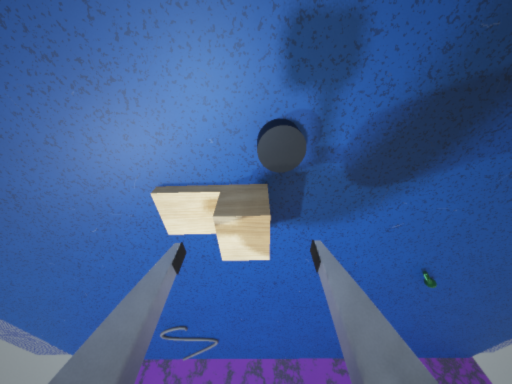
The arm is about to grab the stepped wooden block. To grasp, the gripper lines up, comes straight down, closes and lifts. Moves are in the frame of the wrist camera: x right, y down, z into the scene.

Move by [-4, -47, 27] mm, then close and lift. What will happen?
The fingers miss it, and close on air.

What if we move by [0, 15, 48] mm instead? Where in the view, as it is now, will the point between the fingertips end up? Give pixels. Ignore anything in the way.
[249, 246]

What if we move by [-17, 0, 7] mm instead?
[226, 243]
